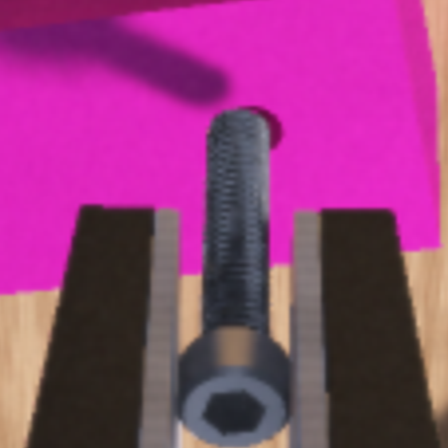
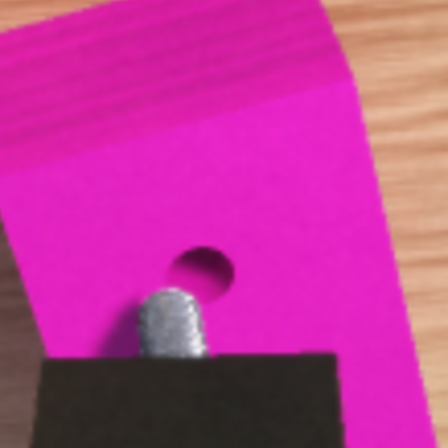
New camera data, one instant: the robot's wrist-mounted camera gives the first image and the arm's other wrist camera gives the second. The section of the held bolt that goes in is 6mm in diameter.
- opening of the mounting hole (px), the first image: [249, 131]
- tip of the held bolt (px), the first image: [238, 131]
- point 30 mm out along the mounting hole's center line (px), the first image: [232, 355]
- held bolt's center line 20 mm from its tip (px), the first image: [236, 269]
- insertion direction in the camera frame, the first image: [0.04, -0.63, 0.78]
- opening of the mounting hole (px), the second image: [200, 276]
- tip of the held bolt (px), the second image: [168, 314]
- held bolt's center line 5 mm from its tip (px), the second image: [173, 344]
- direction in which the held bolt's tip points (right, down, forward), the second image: [-0.11, -0.49, 0.86]
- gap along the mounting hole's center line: 4 mm
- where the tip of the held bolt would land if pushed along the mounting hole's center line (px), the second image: [162, 288]
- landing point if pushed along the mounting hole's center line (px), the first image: [240, 102]
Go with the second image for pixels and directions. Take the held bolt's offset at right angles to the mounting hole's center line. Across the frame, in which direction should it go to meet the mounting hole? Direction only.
right
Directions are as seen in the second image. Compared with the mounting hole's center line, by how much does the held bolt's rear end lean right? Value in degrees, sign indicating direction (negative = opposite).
-2.6
